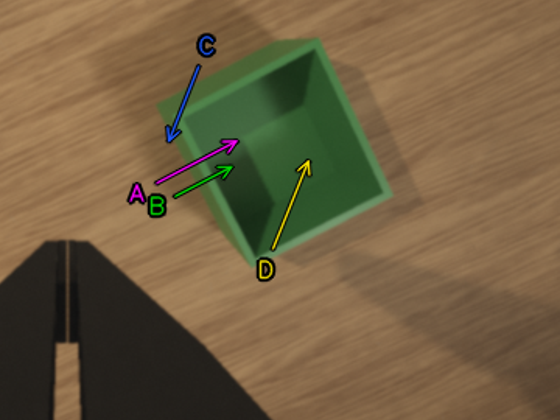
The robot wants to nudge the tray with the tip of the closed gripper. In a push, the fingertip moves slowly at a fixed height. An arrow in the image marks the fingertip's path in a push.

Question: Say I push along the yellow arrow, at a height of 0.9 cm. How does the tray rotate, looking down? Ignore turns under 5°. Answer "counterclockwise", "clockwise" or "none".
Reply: counterclockwise
